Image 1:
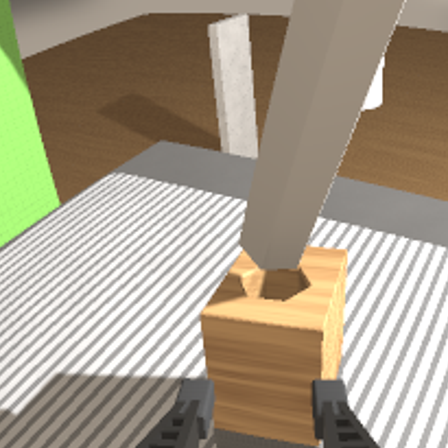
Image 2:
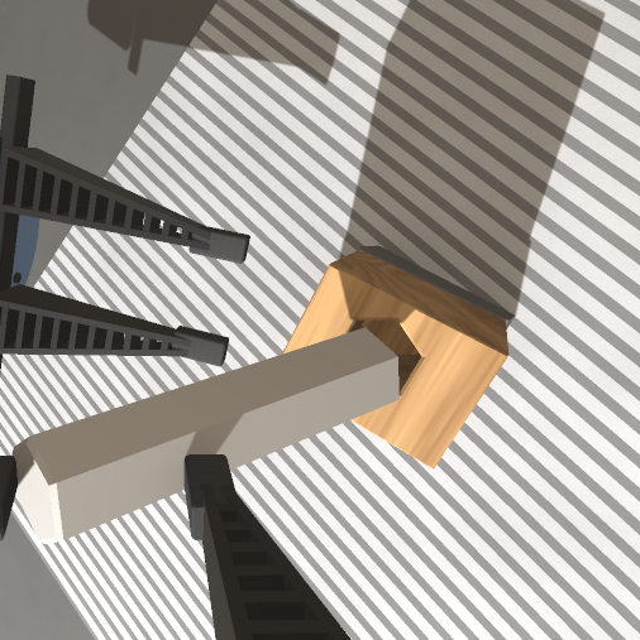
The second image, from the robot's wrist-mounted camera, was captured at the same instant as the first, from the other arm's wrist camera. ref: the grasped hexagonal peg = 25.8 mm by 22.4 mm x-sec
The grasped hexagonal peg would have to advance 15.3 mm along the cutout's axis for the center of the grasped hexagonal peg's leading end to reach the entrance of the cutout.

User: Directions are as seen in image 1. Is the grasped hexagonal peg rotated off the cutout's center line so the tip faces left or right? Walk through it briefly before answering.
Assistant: Tip at (273, 244)
50 mm back along its center line: (304, 146)
If it were straight, that would be at (270, 106)
The difference has a component of 31.0 px right
At about 3.3 px/mm, that's 31.0 / 3.3 = 9.4 mm
Its rear end leans asin(9.4 / 50) = 11° that way, so its tip points left
Final answer: left
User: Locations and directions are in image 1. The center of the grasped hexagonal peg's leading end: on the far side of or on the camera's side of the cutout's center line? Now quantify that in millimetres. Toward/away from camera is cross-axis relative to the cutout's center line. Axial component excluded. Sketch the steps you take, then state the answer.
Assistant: Image 1: tip at (273, 244), cutout at (274, 281)
Image 2: tip at (368, 368), cutout at (376, 356)
Let g be the gap along the axis, d the offset away from image 1's camera, and s the offset to the right in image 1
s ≈ 0.1 mm
In image 1 it looks 13.2 mm out along the axis: 0.86 g + 0.51 d = 13.2
In image 2 it looks 0.3 mm across the axis (right is positive): 0.94 d + 0.33 s = 0.3
Solving: g = 15.2 mm, d = 0.3 mm
Final answer: far side, 0.3 mm
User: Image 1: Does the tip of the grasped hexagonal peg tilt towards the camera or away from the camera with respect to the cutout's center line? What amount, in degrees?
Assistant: away, 29 degrees
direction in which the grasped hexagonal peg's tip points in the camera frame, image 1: [-0.19, 0.55, 0.81]
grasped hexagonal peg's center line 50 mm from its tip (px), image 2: (240, 415)
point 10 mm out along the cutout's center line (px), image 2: (371, 363)
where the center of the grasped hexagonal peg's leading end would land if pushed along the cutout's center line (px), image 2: (376, 356)
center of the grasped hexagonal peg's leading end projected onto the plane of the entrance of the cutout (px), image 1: (274, 280)
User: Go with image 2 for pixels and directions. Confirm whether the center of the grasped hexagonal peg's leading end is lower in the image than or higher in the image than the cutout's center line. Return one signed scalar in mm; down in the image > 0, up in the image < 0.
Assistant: 0.1
